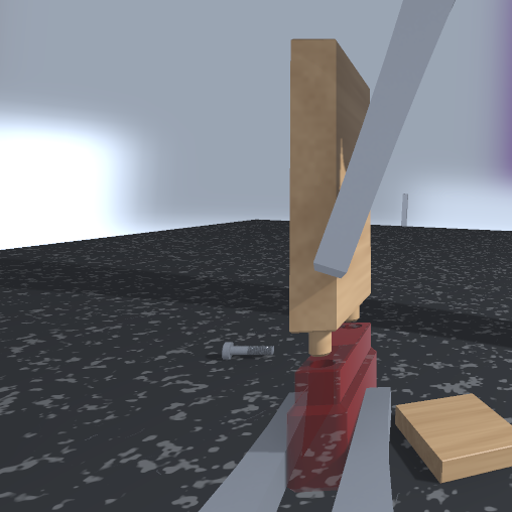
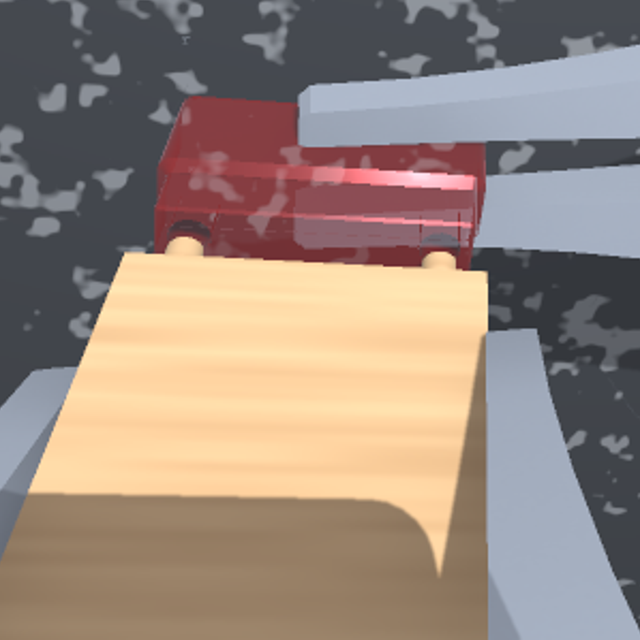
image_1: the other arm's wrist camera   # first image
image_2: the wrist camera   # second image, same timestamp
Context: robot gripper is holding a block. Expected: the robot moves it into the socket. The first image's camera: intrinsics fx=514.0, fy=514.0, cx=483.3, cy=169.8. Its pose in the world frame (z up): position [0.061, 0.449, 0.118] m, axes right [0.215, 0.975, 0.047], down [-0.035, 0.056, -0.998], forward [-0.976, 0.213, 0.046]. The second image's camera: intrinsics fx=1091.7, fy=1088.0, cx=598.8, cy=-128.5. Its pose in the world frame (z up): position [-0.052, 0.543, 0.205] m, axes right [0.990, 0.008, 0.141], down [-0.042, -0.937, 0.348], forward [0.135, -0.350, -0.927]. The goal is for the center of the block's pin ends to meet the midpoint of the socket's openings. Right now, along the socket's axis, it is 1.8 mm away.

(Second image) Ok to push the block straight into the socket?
Yes. It's lined up and straight, so push it straight in.

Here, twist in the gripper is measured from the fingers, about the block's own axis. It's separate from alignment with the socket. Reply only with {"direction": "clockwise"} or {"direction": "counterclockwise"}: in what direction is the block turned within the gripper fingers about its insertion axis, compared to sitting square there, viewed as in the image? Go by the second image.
{"direction": "clockwise"}

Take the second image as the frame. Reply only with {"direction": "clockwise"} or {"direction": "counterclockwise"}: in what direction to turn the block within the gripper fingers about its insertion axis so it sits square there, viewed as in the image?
{"direction": "counterclockwise"}

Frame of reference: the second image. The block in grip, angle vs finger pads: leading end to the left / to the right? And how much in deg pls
Right, 1°
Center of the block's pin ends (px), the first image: (337, 335)
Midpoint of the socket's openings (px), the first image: (339, 342)
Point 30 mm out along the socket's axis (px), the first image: (338, 220)
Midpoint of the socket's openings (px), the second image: (316, 242)
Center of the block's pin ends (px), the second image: (315, 254)
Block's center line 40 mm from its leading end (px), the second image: (262, 540)
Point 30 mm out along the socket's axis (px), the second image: (283, 436)
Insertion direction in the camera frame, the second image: [-0.11, -0.41, 0.91]
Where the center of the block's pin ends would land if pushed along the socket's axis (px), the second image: (316, 245)
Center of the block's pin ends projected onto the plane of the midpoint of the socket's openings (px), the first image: (337, 342)

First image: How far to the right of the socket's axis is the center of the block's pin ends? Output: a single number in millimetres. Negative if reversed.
-0.4

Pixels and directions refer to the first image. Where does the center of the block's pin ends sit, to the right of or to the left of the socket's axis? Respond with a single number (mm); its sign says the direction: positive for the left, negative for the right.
0.4
